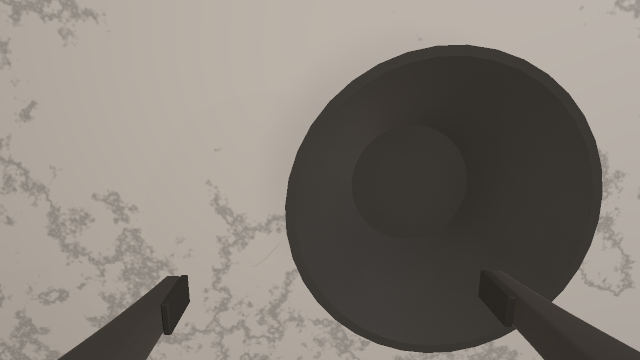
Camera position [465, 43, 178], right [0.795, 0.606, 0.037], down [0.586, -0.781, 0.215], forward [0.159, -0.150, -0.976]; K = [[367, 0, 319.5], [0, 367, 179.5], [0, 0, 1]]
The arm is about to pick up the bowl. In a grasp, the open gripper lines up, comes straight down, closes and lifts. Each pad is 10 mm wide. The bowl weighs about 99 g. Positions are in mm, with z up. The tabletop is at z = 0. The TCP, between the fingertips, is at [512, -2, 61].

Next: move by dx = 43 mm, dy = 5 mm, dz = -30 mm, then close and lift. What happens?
It slips out as the fingers close.

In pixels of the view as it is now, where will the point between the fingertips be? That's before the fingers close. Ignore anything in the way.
[412, 295]

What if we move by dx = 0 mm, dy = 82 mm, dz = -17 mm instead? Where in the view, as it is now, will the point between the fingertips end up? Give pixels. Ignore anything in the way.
[470, 96]

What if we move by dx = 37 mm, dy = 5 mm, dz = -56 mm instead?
[389, 262]

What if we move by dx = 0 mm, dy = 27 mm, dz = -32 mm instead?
[369, 200]

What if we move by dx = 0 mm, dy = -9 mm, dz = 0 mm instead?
[320, 304]
